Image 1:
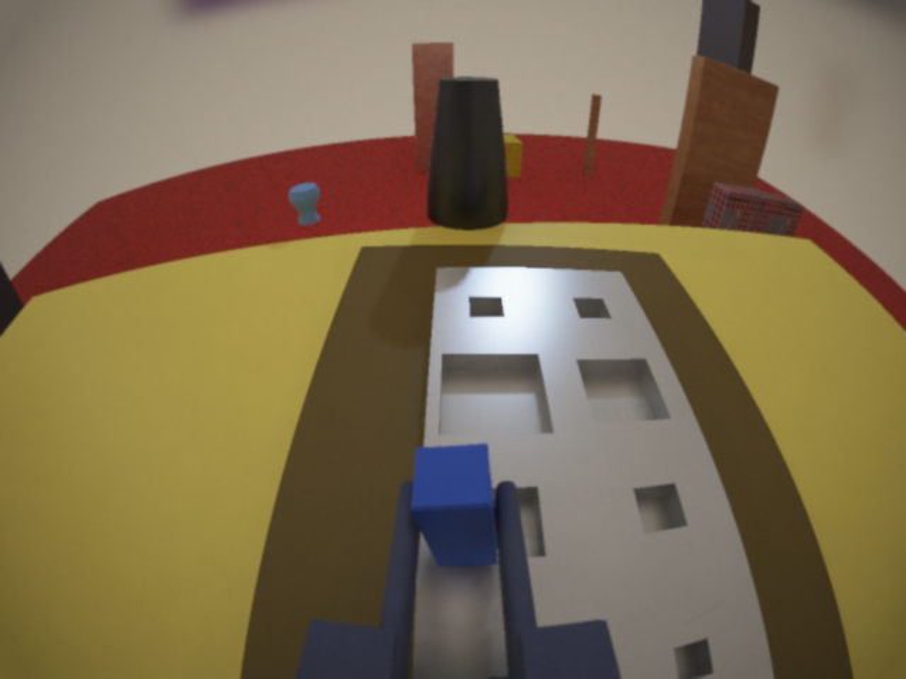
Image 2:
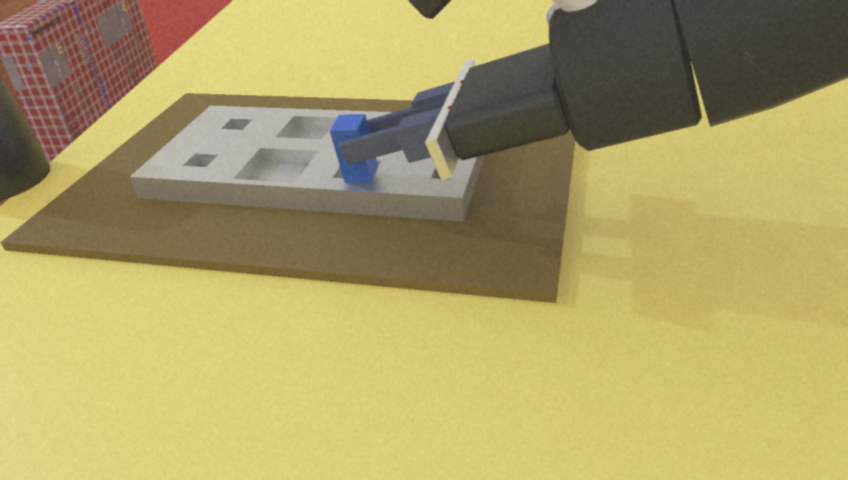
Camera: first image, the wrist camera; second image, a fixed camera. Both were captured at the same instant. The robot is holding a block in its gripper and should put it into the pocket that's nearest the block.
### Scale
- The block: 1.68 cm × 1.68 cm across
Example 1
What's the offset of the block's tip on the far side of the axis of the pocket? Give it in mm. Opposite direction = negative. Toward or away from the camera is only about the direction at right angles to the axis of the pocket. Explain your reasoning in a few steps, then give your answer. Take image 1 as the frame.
Image 1: tip at [467, 540], pocket at [503, 522]
Image 2: tip at [362, 175], pocket at [357, 169]
Let g be the gap along the axis, d the offset away from image 1's camera, and s the offset to the right in image 1
s ≈ -9.4 mm
In image 1 it looks -8.2 mm out along the axis: 0.38 g + 0.92 d + 0.09 s = -8.2
In image 2 it looks -4.3 mm out along the axis: 0.88 g + 0.26 d + 0.4 s = -4.3
Solving: g = 2.0 mm, d = -8.8 mm
=> -8.8

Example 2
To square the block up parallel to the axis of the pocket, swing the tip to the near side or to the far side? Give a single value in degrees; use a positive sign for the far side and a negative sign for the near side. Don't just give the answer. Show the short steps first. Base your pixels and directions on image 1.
Tip at [467, 540]
30 mm back along its center line: [455, 492]
If it were straight, that would be at [470, 499]
The difference has a component of 5.2 px to the far side
At about 3.82 px/mm, that's 5.2 / 3.82 = 1.4 mm
Its top leans asin(1.4 / 30) = 3° that way, so its tip points to the near side
=> 3

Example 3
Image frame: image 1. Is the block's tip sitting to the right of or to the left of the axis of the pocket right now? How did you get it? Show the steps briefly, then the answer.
Tip at [467, 540], pocket at [503, 522]
Gap along the axis ≈ 1.9 mm
Pushed straight in, it lands at [467, 542]
Its miss has a component of 31.1 px left
Scale that way ≈ 3.29 px/mm
Offset = 31.1 / 3.29 = 9.5 mm
=> Left

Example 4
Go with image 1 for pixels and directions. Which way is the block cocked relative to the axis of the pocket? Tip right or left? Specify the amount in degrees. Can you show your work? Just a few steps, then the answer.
Tip at [467, 540]
30 mm back along its center line: [455, 492]
If it were straight, that would be at [470, 499]
The difference has a component of 16.8 px left
At about 4.31 px/mm, that's 16.8 / 4.31 = 3.9 mm
Its top leans asin(3.9 / 30) = 7° that way, so its tip points right
=> Right, 7 degrees
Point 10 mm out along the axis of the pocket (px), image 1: [506, 509]
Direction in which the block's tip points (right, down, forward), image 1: [0.12, 0.78, 0.62]
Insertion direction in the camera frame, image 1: [0.00, 0.74, 0.68]
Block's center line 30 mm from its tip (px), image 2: [350, 133]
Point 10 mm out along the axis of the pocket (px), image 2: [355, 154]
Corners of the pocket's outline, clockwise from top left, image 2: [345, 158], [381, 160], [370, 180], [332, 177]
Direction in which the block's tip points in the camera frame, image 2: [0.16, 0.75, 0.64]
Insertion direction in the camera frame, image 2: [0.07, 0.82, 0.57]
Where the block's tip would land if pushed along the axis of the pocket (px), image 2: [362, 178]
